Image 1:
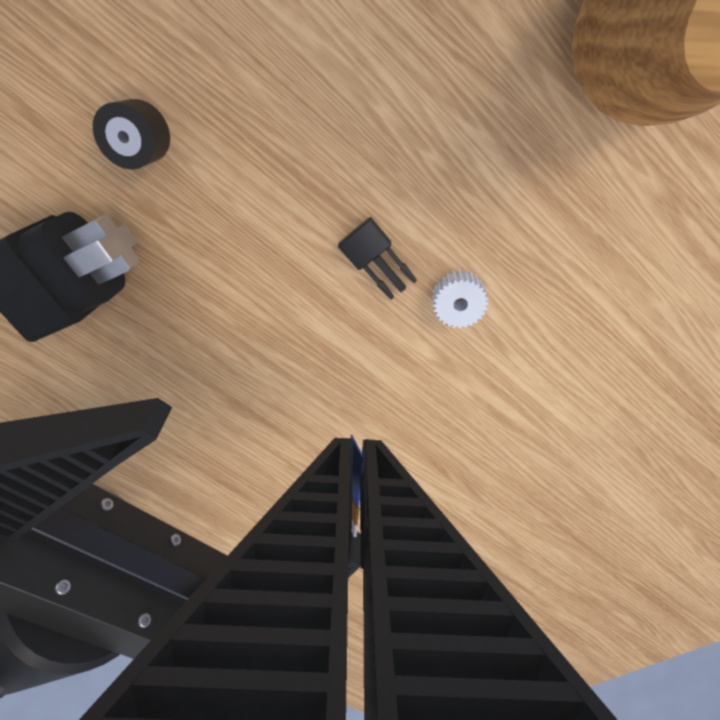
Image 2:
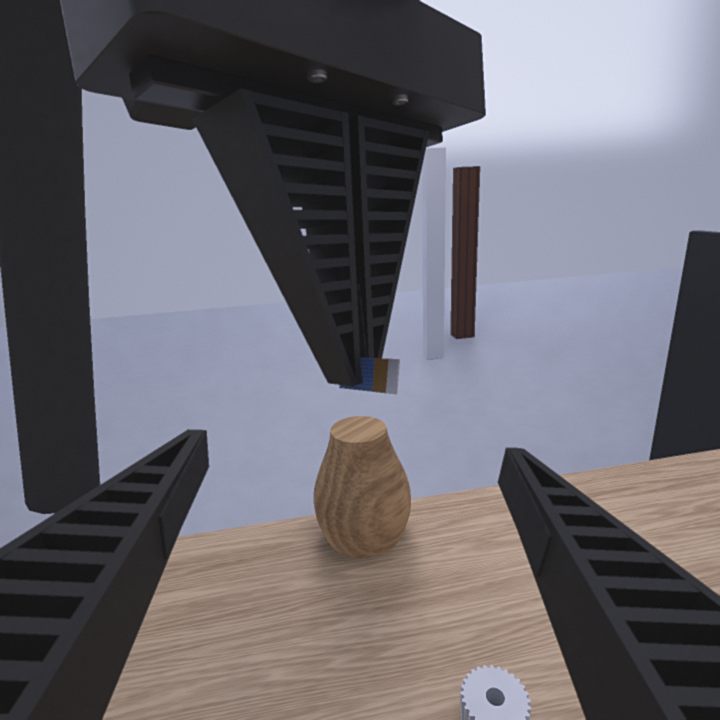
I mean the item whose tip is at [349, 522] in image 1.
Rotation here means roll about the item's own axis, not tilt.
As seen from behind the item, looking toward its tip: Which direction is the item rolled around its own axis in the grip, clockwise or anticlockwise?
anticlockwise

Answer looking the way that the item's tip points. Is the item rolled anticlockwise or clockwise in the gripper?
anticlockwise

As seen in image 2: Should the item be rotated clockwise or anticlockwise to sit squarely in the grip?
anticlockwise

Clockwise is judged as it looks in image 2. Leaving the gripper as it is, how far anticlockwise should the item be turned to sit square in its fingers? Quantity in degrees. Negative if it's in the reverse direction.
17
